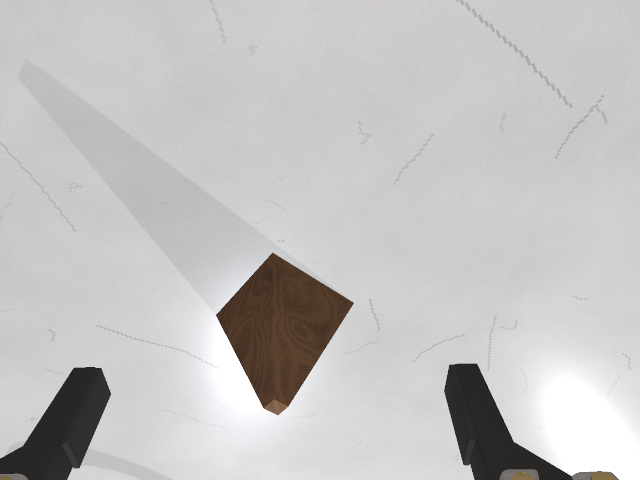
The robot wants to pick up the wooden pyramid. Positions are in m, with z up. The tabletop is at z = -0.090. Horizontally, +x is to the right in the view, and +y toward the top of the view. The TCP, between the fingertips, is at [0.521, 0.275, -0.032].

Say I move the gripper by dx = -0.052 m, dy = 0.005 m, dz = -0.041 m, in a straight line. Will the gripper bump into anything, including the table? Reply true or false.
false

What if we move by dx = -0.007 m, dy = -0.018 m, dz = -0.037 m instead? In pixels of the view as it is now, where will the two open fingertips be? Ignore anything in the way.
[137, 327] and [392, 325]

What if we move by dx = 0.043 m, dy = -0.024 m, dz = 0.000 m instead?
[281, 438] and [587, 435]

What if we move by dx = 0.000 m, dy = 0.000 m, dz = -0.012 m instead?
[122, 346] and [437, 343]

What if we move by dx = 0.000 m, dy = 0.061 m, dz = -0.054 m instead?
[123, 72] and [435, 68]

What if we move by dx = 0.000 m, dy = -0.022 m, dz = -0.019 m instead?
[146, 377] and [422, 374]

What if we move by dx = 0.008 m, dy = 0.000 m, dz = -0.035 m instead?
[172, 290] and [446, 287]

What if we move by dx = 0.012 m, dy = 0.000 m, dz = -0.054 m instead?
[199, 253] and [447, 251]
